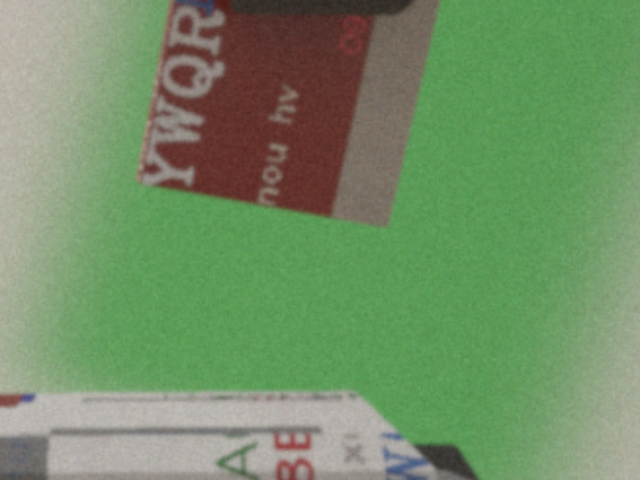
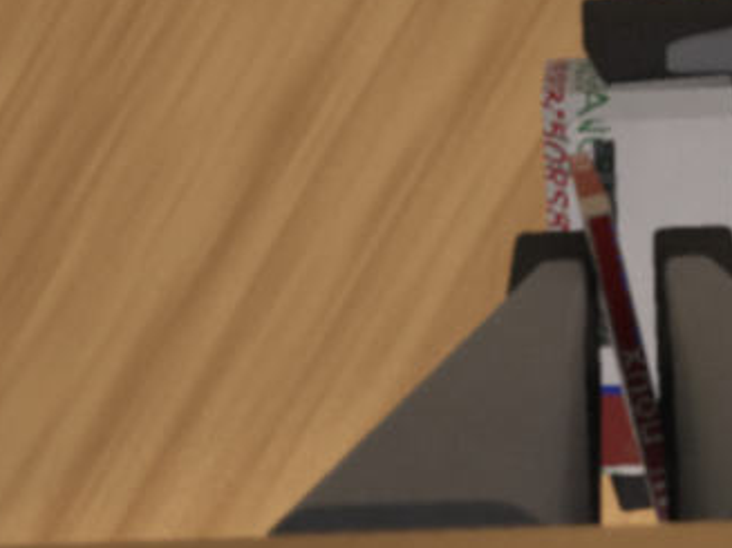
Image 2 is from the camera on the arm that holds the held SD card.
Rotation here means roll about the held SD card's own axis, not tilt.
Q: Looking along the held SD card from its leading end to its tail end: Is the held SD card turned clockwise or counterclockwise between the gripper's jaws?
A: clockwise
